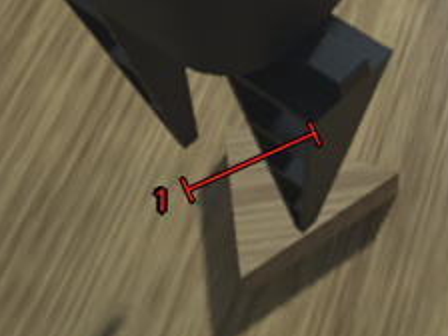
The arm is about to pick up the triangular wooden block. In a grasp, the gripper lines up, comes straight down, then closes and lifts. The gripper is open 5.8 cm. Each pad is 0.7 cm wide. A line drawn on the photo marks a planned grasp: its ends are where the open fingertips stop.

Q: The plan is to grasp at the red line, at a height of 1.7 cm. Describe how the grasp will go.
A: The fingers miss it, and close on air.
